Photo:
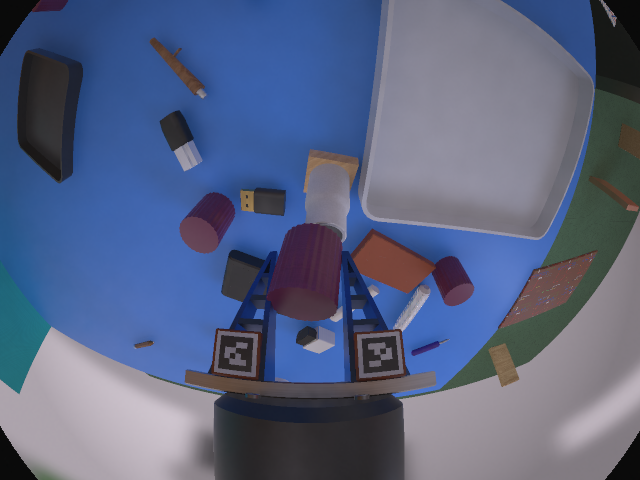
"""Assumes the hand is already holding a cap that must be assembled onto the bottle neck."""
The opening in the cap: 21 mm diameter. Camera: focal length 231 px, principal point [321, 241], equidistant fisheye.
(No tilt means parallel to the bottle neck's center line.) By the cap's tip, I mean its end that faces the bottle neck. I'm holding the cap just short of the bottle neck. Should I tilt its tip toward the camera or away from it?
Toward the camera.
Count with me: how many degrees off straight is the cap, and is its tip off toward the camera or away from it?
9 degrees, away from the camera.
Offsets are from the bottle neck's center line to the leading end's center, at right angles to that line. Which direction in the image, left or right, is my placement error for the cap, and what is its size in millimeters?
Left, 5.1 mm
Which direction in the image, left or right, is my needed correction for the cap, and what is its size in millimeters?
Right, 5.1 mm
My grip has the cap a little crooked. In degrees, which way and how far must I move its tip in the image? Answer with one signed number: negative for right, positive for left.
3°
